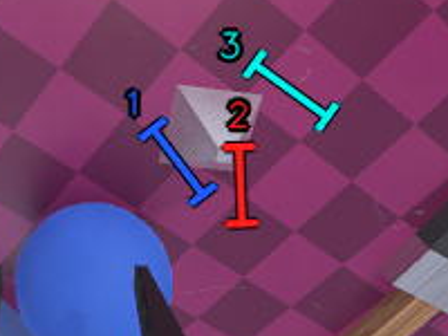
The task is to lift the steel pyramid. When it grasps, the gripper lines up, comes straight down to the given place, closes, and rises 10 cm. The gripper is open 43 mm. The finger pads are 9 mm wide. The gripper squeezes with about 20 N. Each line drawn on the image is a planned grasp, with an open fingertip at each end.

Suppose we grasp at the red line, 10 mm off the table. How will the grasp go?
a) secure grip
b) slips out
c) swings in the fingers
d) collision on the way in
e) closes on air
d
